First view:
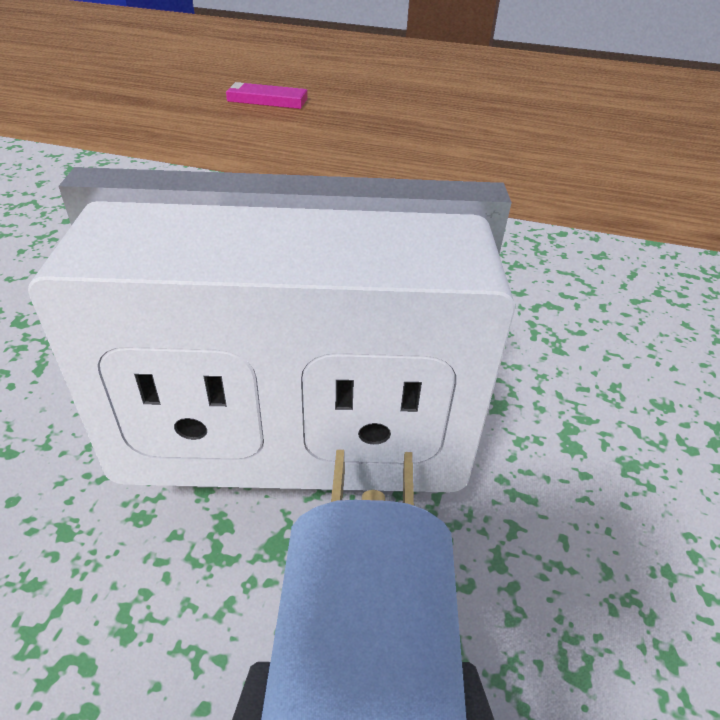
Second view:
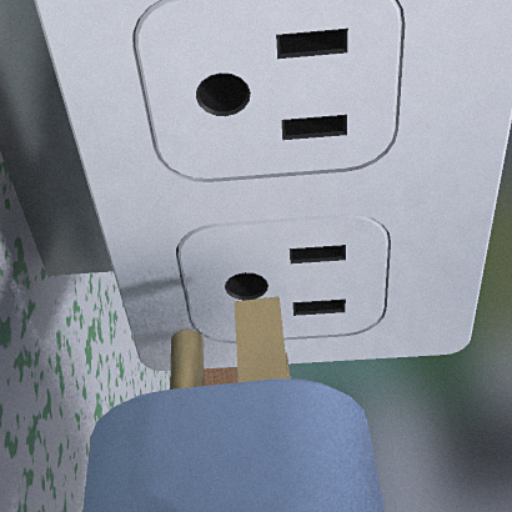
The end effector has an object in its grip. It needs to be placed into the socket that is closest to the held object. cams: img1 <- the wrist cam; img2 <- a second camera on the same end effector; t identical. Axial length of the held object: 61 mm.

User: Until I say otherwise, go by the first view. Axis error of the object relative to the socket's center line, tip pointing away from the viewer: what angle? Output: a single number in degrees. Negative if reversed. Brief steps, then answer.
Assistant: If it were straight, the object would be seen about 53° from end-on
It's seen about 52° from end-on
Its rear end leans 53 - 52 = 1° toward the viewer, so its tip points away from the viewer
Final answer: 1

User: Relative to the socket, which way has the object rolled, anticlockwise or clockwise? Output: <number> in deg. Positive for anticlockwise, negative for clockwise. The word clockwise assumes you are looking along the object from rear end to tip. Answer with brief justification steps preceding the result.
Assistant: Across its tip, its midline runs from (337, 475) to (410, 478)
Matched to the socket, that would run from (337, 474) to (410, 479)
So it's rolled about 2° anticlockwise
Final answer: 2

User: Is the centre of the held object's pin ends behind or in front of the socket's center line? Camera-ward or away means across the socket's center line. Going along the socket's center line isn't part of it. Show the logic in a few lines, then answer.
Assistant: The first view: tip at (373, 477), socket at (376, 414)
The second view: tip at (227, 333), socket at (284, 284)
Let g be the gap along the axis, d the offset away from the first view's camera, and s the offset to the right in the first view
s ≈ -0.7 mm
In the first view it looks 12.2 mm out along the axis: 0.74 g + 0.68 d = 12.2
In the second view it looks -9.0 mm across the axis (right is positive): -1.0 d + 0.06 s = -9.0
Solving: g = 8.3 mm, d = 9.0 mm
Final answer: behind
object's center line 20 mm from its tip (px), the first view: (370, 570)
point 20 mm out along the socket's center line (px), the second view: (294, 400)
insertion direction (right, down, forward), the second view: [0.00, -0.68, 0.74]
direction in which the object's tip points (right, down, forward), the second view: [-0.02, -0.64, 0.77]
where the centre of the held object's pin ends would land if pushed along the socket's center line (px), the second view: (226, 287)
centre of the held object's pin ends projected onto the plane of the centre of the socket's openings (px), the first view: (373, 443)

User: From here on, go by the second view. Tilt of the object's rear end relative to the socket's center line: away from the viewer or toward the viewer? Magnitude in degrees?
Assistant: 3° toward
